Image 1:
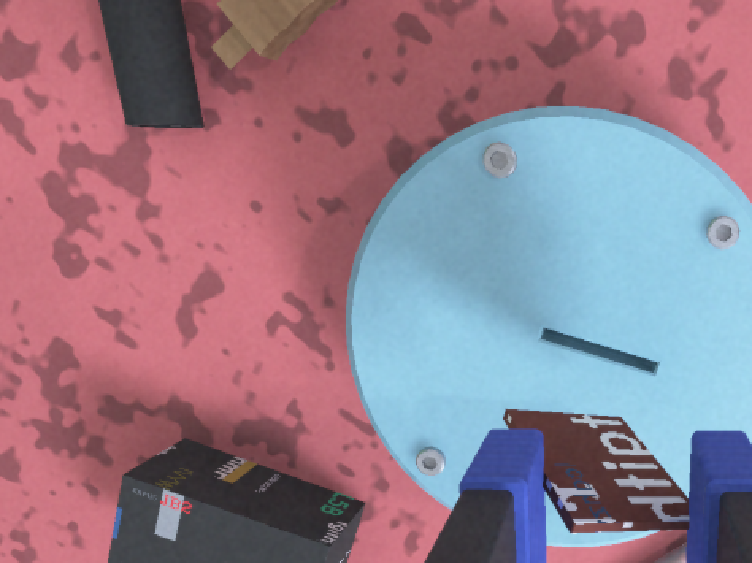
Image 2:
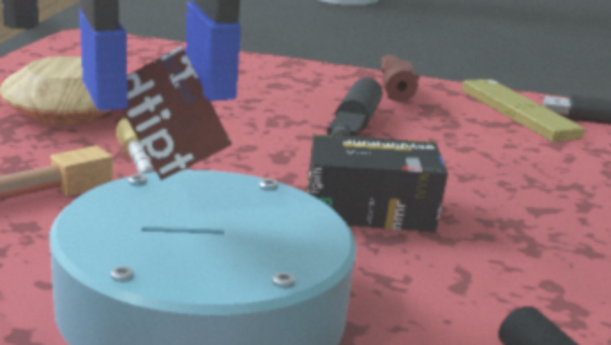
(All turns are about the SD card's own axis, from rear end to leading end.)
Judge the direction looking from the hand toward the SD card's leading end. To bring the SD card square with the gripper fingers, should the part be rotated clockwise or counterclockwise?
Counterclockwise

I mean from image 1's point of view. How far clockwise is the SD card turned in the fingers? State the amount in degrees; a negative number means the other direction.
20.2

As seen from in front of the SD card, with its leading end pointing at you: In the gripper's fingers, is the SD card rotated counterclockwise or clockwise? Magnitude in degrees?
20.2 degrees counterclockwise

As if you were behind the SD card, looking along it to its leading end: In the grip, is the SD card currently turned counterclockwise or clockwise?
Clockwise
